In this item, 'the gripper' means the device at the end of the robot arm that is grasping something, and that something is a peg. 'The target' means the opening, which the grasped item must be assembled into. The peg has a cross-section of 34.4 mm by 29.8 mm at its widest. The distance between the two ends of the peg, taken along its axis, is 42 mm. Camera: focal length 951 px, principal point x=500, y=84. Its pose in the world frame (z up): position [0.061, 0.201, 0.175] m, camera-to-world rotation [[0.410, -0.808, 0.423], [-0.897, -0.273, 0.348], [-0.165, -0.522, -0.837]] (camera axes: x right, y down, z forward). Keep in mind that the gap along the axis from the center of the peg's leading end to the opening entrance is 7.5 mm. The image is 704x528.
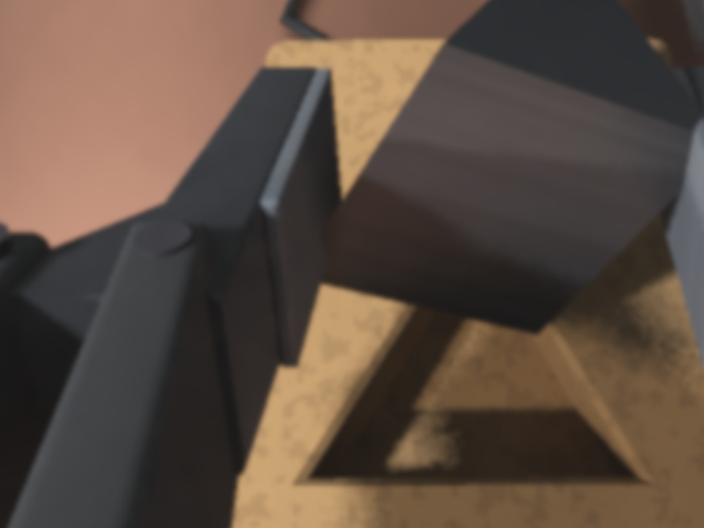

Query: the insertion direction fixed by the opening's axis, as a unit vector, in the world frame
[-0.07, 0.15, -0.99]
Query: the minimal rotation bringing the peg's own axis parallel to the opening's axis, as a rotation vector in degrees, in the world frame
[-20, -25, -2]
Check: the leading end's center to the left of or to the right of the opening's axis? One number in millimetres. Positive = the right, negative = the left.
-4.4
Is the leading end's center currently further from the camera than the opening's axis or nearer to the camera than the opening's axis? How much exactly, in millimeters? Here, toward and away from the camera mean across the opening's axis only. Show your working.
Leading end at x=421, y=244, opening at x=473, y=378
Gap along the axis ≈ 7.5 mm
Pushed straight in, it lands at x=424, y=265
Its miss has a component of 119.9 px further from the camera
Scale that way ≈ 7.08 px/mm
Offset = 119.9 / 7.08 = 16.9 mm
Answer: 16.9 mm further
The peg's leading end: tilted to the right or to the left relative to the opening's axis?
left
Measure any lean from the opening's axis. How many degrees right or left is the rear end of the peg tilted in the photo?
30° right.
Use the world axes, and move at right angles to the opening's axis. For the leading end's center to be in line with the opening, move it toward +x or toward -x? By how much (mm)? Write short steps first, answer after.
Move to the right ≈ 4.4 mm, along [0.56, -0.81, -0.16]
Move further from the camera ≈ -16.9 mm, along [0.83, 0.56, 0.03]
x: 4.4 × 0.56 + -16.9 × 0.83 = -11.6 mm
Answer: 11.6 mm -x
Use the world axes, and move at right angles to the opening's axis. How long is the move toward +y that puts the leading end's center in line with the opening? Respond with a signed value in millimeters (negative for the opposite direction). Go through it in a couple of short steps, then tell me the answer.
Move to the right ≈ 4.4 mm, along [0.56, -0.81, -0.16]
Move further from the camera ≈ -16.9 mm, along [0.83, 0.56, 0.03]
y: 4.4 × -0.81 + -16.9 × 0.56 = -13.0 mm
Answer: -13.0
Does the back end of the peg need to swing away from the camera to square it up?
No
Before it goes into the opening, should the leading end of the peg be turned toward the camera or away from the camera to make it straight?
away
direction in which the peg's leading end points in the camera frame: [-0.47, 0.65, 0.59]
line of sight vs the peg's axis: 43°
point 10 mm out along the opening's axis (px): x=471, y=357
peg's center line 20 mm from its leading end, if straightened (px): x=408, y=179
